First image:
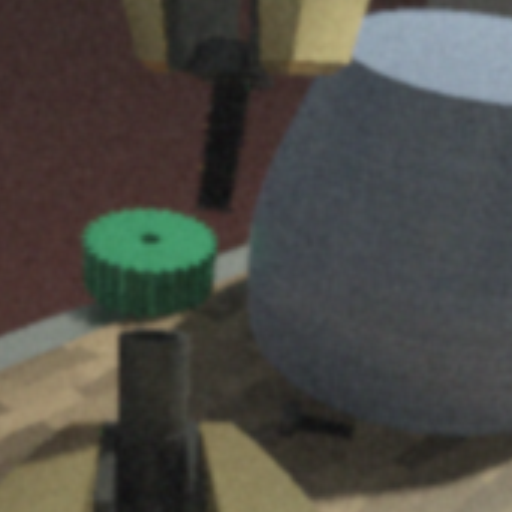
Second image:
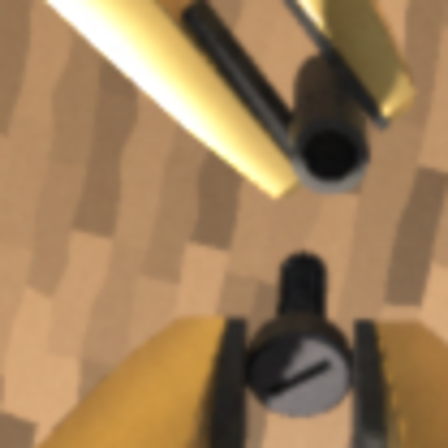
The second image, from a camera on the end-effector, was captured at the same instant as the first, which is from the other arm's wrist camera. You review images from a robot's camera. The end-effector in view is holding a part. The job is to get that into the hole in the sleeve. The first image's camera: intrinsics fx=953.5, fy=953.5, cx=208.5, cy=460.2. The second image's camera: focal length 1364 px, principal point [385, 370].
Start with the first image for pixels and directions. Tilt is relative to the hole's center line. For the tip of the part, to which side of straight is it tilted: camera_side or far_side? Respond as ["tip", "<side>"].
["tip", "camera_side"]

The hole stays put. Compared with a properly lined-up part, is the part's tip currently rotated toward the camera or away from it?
The tip is rotated 8° toward the camera.

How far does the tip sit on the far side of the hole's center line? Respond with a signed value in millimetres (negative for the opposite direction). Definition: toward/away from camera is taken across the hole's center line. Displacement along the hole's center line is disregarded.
5.4

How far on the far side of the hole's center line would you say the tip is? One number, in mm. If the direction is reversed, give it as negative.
5.4

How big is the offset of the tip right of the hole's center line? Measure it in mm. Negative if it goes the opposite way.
7.9

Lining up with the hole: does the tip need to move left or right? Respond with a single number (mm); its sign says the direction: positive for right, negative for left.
-7.9

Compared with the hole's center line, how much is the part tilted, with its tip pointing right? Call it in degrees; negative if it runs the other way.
-7

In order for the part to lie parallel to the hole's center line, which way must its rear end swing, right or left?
left

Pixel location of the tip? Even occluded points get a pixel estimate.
[213, 211]

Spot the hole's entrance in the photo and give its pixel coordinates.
[153, 335]

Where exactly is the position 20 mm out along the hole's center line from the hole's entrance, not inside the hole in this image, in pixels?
[156, 189]

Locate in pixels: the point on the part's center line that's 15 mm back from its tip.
[229, 100]

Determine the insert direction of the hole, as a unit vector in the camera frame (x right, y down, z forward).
[-0.04, 0.94, 0.34]

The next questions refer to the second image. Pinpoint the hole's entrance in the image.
[330, 156]

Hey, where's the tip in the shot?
[303, 271]

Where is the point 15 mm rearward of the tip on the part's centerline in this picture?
[301, 342]

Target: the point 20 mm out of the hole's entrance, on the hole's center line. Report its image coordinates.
[332, 207]

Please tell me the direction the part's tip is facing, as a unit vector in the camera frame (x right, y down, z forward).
[-0.03, -0.58, 0.81]

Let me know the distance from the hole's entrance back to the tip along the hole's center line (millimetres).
17.0

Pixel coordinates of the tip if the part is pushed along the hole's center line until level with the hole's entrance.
[304, 223]

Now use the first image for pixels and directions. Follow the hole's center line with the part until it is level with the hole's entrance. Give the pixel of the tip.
[208, 329]

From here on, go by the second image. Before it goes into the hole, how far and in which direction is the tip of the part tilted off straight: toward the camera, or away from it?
10° toward the camera

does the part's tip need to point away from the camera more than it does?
yes
